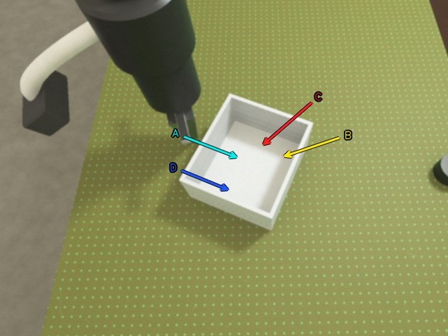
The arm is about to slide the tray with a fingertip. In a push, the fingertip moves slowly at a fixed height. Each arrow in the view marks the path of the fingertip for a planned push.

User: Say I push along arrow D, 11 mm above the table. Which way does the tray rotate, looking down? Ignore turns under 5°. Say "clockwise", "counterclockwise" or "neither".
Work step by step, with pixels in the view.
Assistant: The push goes from (182, 170) to (227, 189).
In the view, it goes mostly right.
The center of mass is at (250, 163).
The push's line passes below the center of mass.
Pushing right, below the center of mass, turns it counterclockwise.
Answer: counterclockwise
